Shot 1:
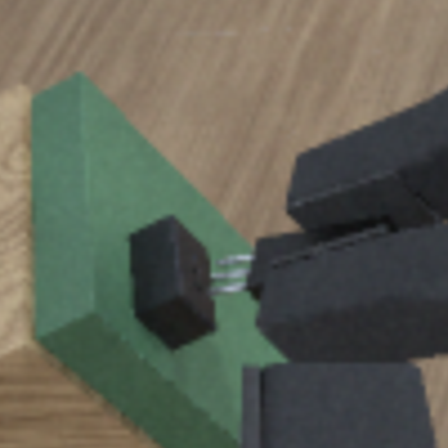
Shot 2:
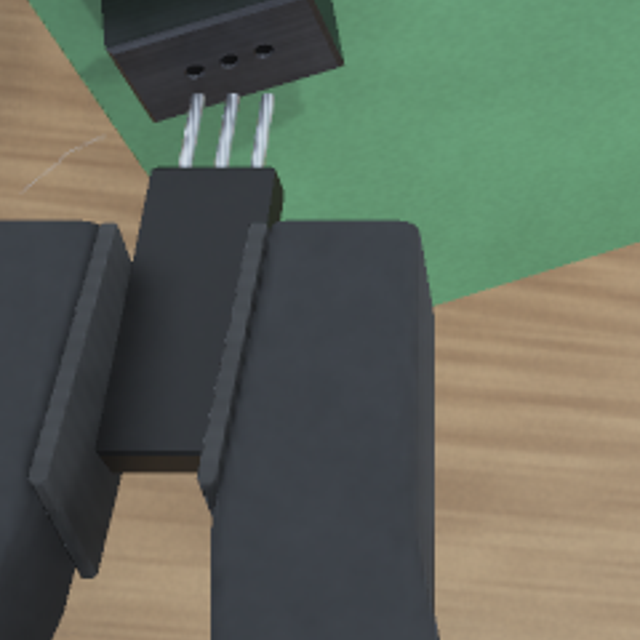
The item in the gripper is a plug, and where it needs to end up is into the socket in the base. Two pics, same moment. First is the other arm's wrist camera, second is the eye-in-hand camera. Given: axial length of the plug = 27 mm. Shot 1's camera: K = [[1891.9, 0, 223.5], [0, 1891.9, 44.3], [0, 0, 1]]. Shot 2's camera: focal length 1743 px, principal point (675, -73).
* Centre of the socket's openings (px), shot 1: (195, 271)
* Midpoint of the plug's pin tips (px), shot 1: (213, 277)
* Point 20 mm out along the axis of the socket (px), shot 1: (321, 212)
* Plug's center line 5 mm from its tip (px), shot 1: (245, 272)
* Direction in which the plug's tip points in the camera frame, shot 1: [-0.86, 0.20, 0.47]
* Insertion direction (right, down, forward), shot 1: [-0.85, 0.43, 0.30]
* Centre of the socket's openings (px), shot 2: (229, 61)
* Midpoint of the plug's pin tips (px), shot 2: (233, 97)
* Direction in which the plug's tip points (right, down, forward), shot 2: [0.00, -0.80, 0.59]
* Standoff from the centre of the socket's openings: 1.6 mm
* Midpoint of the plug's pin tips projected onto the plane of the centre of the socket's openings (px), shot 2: (231, 80)
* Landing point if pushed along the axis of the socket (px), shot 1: (204, 282)
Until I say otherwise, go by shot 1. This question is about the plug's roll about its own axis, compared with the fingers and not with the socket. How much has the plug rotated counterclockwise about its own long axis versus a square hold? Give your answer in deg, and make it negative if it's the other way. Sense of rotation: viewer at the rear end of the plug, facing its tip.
0
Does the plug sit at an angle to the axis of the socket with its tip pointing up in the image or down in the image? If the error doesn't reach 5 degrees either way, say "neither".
Up
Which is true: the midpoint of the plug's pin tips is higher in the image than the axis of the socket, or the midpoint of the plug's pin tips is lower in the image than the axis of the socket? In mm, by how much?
Lower, 1.9 mm
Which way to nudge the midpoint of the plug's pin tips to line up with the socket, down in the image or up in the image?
Up
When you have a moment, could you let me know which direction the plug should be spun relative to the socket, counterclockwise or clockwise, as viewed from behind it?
Counterclockwise
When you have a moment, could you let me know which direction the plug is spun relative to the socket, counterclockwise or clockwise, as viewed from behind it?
Clockwise
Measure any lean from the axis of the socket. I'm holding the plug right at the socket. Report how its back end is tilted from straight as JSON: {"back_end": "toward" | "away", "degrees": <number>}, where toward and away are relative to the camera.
{"back_end": "toward", "degrees": 9}
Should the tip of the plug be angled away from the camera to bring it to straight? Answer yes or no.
no
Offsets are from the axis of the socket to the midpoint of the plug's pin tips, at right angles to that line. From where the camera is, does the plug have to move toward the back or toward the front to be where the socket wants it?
front
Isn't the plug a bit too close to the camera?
No
